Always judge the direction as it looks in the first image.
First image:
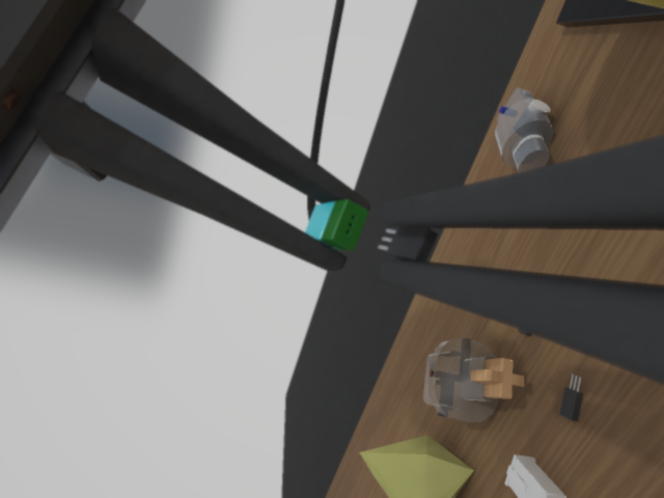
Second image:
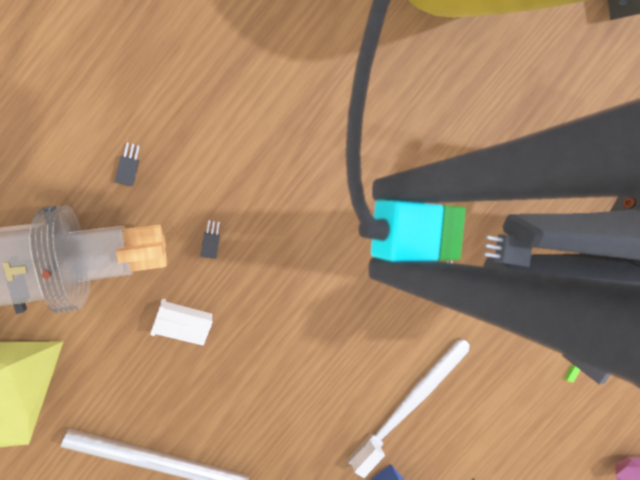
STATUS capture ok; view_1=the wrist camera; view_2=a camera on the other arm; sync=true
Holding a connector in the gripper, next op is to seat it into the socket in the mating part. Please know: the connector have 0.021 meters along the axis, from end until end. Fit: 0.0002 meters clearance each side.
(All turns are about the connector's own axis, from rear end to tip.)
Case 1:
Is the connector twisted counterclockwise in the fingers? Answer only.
no
